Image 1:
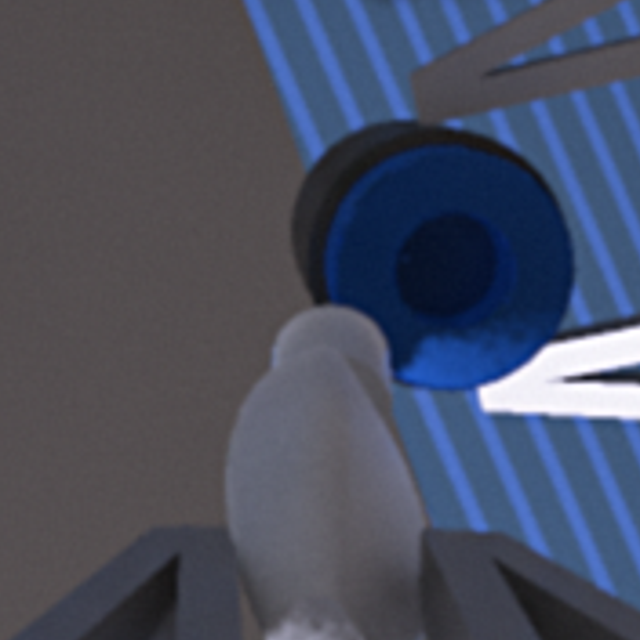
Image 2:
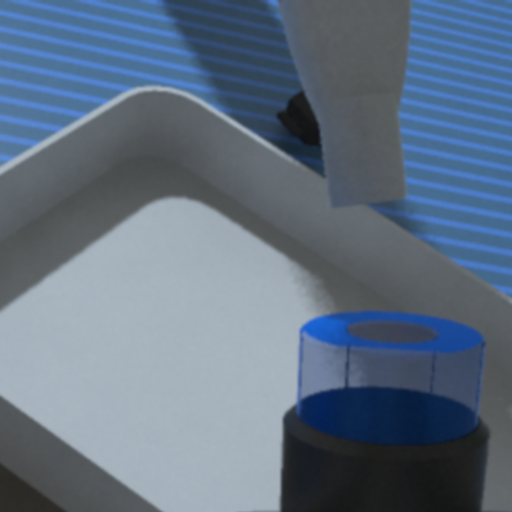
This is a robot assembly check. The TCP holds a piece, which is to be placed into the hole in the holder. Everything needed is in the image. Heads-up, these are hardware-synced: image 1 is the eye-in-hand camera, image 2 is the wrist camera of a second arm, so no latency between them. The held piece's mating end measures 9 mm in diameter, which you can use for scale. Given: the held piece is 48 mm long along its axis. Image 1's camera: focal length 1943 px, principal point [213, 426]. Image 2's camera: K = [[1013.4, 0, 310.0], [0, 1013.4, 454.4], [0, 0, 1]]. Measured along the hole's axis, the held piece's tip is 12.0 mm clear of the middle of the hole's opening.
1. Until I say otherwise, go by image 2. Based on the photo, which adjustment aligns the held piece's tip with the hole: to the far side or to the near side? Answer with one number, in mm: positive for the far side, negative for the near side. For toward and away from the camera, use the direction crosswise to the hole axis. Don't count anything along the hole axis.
-11.7
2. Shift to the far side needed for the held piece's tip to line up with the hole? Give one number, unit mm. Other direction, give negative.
-11.7
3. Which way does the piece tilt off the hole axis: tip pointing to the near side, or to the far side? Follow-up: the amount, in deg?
near side, 6°
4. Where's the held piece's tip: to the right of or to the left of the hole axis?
left
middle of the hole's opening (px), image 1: [454, 272]
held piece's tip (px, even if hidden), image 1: [330, 359]
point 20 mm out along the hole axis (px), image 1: [490, 300]
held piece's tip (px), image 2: [368, 203]
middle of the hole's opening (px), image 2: [392, 331]
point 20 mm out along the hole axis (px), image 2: [406, 137]
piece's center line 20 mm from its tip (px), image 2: [347, 17]
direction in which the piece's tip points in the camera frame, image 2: [0.13, 0.96, 0.25]
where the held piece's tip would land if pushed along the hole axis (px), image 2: [362, 306]
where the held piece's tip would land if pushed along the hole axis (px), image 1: [320, 338]
